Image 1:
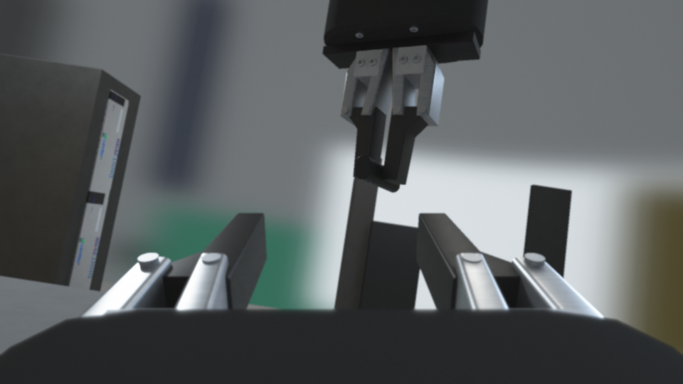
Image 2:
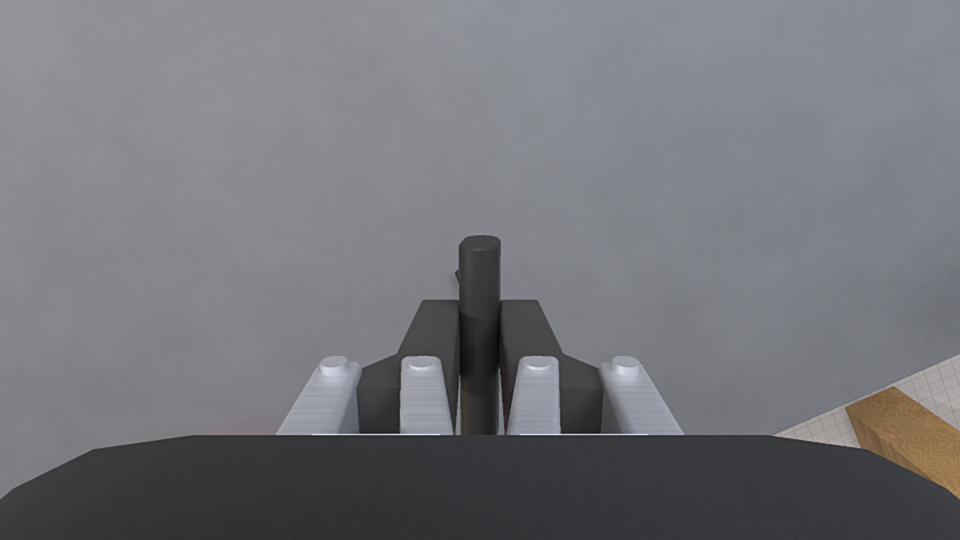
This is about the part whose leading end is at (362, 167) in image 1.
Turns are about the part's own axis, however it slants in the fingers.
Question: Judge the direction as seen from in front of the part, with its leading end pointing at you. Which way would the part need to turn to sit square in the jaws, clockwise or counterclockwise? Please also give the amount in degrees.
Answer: clockwise, 9°
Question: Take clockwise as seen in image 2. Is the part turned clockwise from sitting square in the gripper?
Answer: yes
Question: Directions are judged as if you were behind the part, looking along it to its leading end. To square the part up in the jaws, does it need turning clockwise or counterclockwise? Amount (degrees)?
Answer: counterclockwise, 9°
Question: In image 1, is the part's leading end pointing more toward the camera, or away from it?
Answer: toward
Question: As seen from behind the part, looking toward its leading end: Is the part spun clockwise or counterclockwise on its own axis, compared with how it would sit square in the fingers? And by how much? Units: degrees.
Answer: clockwise, 9°
